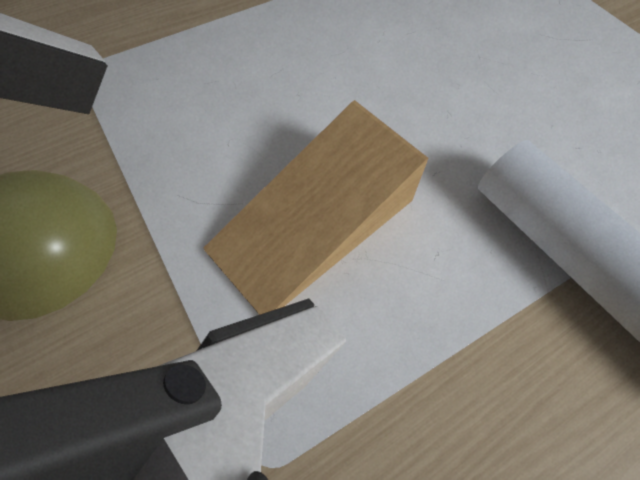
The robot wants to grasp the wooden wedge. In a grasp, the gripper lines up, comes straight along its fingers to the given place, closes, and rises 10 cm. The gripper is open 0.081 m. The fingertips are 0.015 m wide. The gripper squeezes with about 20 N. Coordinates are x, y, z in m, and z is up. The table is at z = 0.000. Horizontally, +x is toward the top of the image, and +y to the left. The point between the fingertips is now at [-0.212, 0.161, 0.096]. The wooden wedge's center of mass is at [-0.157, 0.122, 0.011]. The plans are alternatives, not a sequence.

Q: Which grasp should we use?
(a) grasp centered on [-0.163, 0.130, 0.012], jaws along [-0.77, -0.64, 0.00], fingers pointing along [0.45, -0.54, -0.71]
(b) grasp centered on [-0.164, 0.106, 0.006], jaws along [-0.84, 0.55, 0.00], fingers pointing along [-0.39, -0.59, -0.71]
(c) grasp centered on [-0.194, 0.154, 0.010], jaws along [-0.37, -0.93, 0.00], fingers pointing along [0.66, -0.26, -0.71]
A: (a)

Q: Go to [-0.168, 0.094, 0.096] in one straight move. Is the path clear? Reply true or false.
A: true

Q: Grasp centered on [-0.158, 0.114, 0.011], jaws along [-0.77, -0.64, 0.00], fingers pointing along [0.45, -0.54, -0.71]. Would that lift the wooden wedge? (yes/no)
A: yes

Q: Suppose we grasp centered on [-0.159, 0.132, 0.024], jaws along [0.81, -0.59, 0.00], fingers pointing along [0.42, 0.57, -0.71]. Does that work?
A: No.

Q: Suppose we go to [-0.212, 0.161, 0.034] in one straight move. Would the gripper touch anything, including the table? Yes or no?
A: No

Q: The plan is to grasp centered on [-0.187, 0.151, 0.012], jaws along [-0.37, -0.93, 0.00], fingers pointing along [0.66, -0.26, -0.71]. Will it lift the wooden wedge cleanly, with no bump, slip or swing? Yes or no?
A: No

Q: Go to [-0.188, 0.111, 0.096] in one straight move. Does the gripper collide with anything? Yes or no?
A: No

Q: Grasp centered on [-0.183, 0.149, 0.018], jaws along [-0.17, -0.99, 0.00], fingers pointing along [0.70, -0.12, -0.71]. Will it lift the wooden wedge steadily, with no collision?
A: No.

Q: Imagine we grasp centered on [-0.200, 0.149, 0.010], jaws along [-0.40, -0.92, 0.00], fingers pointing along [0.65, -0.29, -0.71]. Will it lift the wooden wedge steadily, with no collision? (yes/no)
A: no

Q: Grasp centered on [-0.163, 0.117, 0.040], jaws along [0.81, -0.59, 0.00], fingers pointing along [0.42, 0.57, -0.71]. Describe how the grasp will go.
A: The fingers miss it, and close on air.

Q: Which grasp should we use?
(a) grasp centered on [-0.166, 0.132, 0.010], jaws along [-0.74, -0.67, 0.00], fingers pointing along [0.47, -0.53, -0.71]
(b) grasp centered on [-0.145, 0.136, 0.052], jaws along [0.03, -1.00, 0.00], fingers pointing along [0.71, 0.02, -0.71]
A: (a)

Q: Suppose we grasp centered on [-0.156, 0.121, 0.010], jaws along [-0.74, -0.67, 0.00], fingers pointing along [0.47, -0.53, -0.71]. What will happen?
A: It's held firmly, and lifts cleanly.
